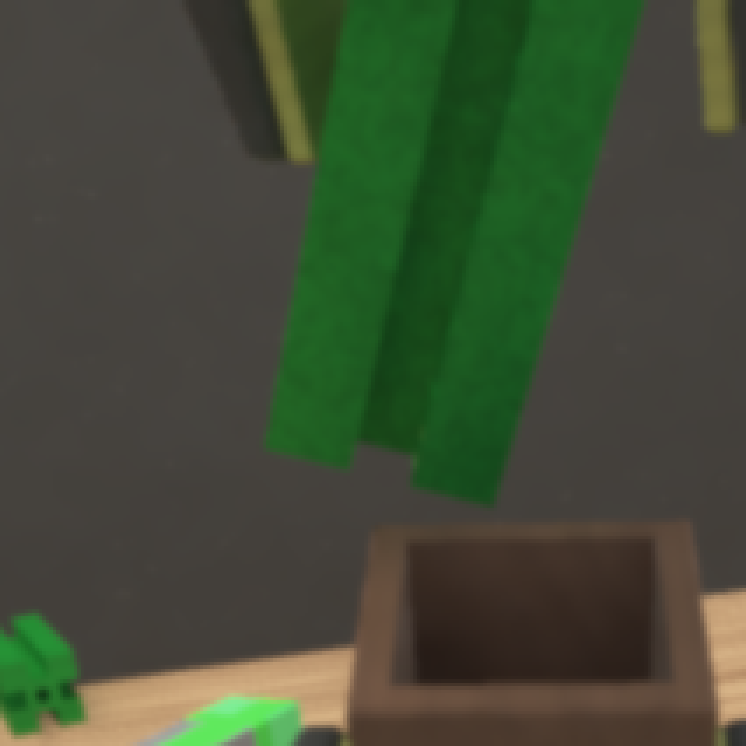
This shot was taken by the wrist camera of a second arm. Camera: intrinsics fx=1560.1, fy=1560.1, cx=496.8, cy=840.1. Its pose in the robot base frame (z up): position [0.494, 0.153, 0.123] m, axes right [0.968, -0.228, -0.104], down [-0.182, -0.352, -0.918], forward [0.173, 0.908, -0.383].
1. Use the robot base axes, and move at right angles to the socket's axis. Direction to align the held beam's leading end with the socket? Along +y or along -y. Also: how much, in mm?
-y, 25.7 mm
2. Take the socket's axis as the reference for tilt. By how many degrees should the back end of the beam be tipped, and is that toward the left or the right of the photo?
17°, toward the left.
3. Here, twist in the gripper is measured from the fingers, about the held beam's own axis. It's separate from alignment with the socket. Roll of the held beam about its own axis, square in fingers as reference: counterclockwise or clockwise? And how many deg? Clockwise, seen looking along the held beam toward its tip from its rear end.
Counterclockwise, 19°
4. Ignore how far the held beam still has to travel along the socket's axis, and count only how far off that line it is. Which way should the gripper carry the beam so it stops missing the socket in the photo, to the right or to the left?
It should carry it to the right.
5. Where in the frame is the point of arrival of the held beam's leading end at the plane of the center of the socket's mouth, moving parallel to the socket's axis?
(392, 461)
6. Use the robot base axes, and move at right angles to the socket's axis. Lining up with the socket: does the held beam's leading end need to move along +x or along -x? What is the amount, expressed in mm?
+x, 5.7 mm
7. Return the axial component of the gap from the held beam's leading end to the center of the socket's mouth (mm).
3.4 mm
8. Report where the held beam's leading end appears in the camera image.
(389, 427)
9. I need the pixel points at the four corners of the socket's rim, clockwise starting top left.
(405, 540), (657, 537), (675, 683), (389, 686)
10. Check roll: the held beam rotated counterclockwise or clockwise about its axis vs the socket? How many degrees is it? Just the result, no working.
Clockwise, 1°
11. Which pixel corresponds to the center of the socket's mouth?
(531, 607)
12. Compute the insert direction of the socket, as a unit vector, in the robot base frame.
[0.00, 0.32, -0.95]
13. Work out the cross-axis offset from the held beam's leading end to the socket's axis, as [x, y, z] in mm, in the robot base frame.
[5.7, -25.7, -8.8]
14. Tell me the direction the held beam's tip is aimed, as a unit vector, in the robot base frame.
[-0.28, 0.37, -0.89]
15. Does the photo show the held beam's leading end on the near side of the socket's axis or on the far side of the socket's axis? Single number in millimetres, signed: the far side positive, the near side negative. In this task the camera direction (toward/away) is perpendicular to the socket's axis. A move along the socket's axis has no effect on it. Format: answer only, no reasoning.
+25.4
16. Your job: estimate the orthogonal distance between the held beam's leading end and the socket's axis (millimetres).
27.8 mm
